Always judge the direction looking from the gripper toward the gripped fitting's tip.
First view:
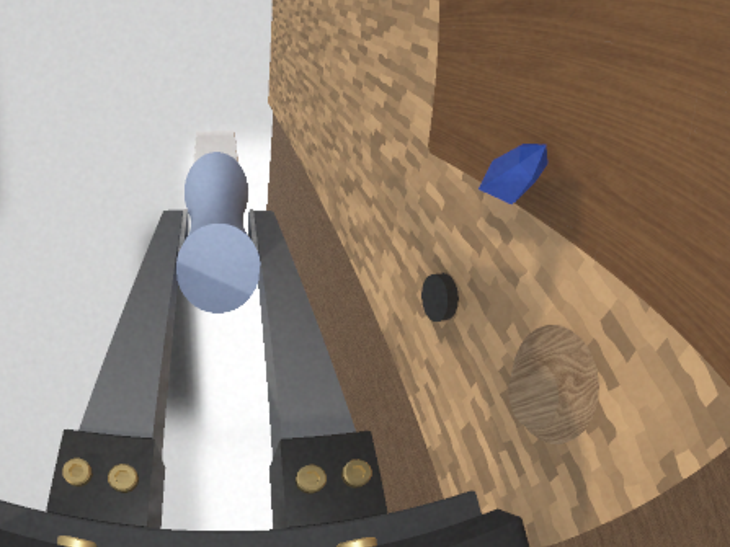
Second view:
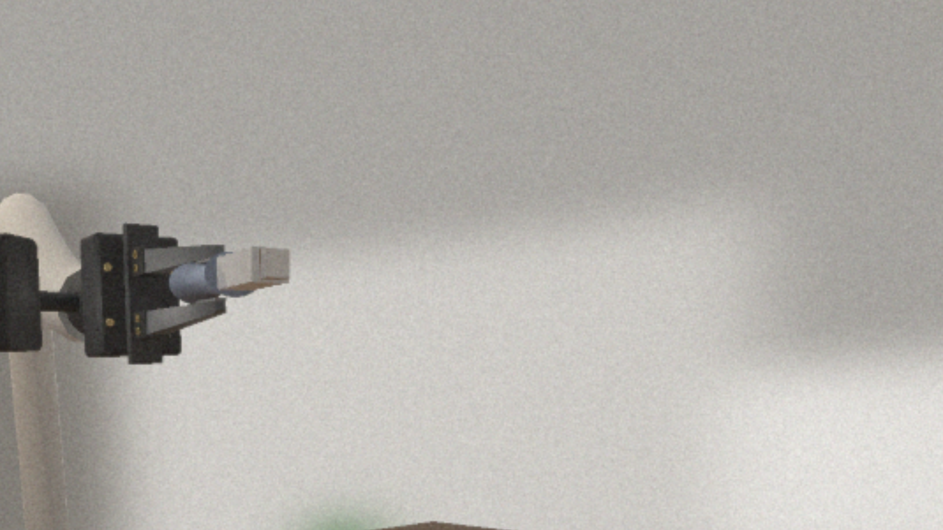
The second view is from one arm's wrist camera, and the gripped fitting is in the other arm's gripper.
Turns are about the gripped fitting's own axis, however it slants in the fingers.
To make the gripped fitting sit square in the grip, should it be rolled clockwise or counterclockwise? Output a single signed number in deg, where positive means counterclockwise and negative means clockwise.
-1
